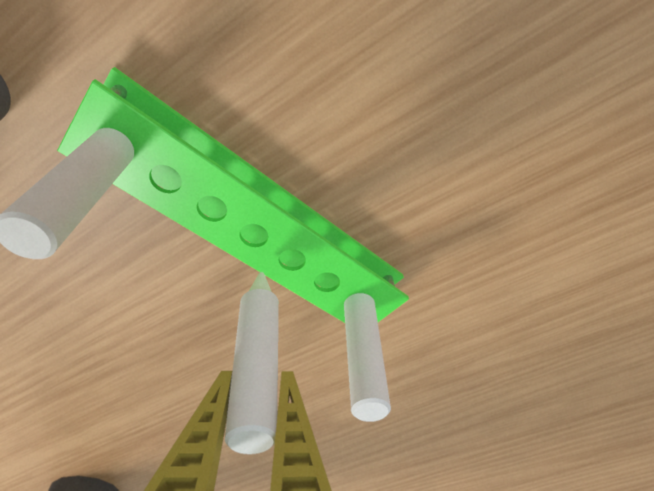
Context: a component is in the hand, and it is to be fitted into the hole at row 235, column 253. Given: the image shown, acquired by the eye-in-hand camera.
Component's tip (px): (261, 274)
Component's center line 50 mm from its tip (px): (254, 380)
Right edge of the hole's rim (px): (268, 238)
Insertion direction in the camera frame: [-0.02, -0.60, 0.80]
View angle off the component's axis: 41 degrees
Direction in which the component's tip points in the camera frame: [-0.09, -0.60, 0.80]
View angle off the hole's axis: 36 degrees
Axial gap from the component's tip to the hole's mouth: 8.4 mm
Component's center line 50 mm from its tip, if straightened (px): (243, 380)
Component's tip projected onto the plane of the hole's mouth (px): (263, 261)
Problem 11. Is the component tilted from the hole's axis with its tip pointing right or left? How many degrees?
Left, 4 degrees
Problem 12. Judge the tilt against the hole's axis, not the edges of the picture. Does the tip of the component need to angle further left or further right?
Further right
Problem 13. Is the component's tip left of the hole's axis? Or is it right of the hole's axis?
Right
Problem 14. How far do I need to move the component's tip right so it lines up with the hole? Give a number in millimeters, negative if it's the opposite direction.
-5.8
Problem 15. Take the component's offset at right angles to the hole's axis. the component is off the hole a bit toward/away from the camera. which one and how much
away, 12.1 mm
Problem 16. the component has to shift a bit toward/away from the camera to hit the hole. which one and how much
toward, 12.1 mm
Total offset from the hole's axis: 13.4 mm
